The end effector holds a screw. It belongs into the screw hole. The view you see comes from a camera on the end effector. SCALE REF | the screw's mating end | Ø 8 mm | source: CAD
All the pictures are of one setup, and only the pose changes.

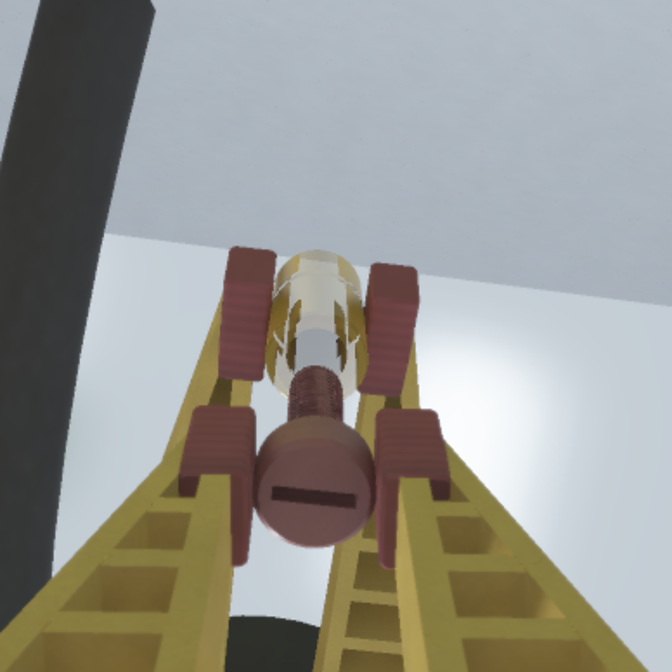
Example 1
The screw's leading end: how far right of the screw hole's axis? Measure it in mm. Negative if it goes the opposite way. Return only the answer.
0.0
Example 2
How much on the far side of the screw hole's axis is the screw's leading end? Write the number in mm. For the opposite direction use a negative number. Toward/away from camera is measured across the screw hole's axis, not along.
0.0
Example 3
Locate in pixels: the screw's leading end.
[316, 389]
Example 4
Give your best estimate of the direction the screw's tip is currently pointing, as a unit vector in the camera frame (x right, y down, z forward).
[0.00, -0.40, 0.92]

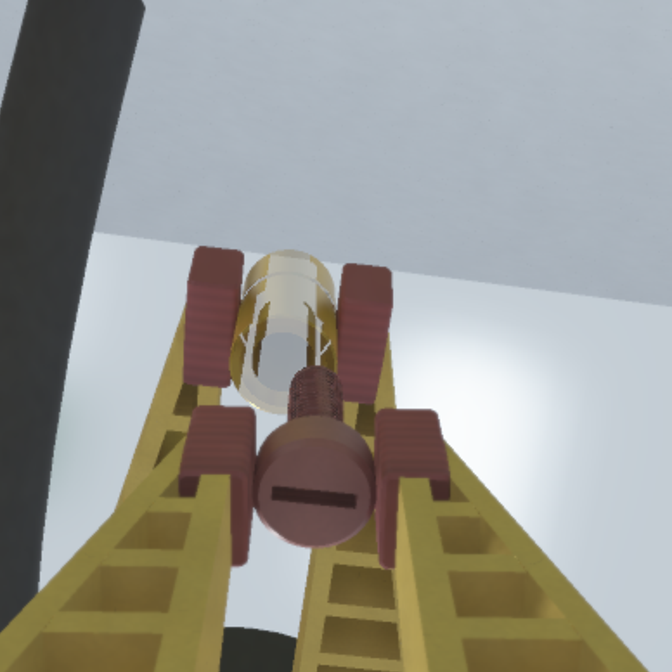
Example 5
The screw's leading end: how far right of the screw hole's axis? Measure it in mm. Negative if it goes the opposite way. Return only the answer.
5.0
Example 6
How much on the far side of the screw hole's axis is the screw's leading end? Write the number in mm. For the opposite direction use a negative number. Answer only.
2.3
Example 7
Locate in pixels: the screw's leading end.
[316, 389]
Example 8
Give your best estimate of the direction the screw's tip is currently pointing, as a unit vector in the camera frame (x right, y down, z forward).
[0.00, -0.40, 0.92]

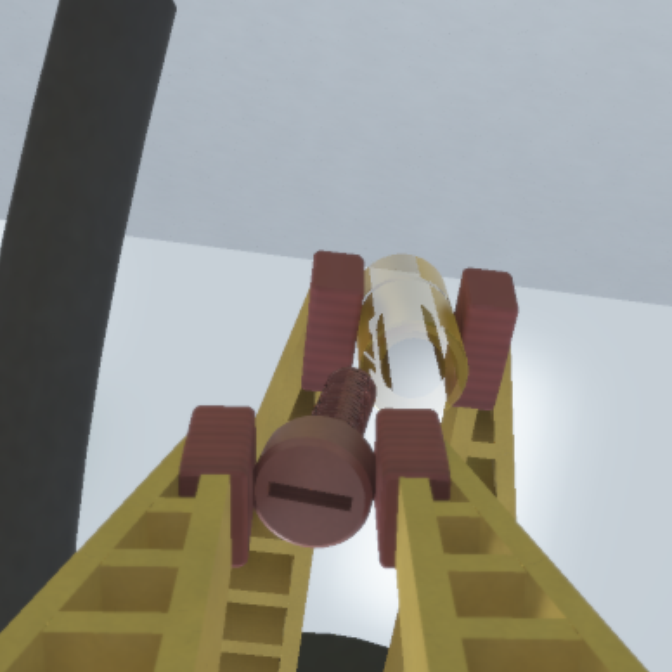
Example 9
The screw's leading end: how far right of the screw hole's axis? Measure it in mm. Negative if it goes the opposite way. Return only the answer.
-9.4
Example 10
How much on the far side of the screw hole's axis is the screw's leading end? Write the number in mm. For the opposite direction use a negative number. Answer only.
1.3
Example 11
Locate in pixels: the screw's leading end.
[351, 390]
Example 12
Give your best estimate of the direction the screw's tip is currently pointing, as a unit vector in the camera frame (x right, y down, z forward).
[0.17, -0.39, 0.90]

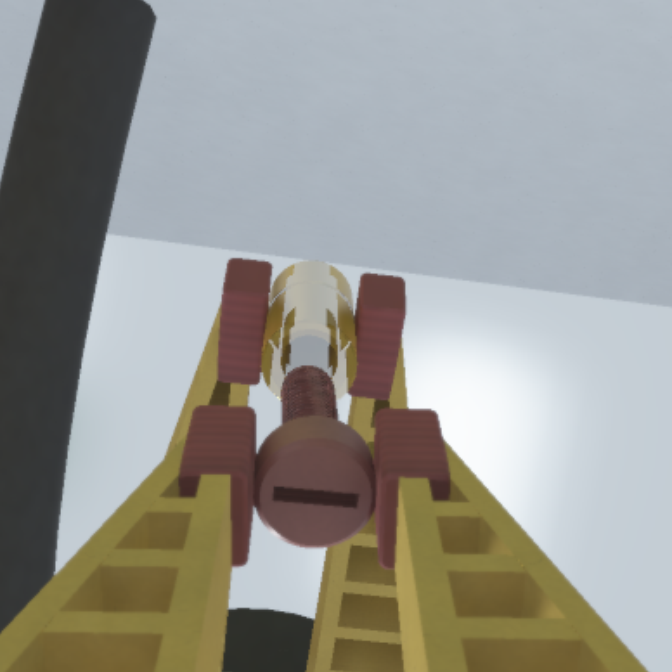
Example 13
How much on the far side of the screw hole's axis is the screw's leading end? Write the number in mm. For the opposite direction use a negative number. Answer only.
-5.5
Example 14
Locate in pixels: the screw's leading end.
[307, 389]
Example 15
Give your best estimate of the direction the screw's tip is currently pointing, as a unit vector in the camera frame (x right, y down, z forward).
[-0.04, -0.40, 0.92]
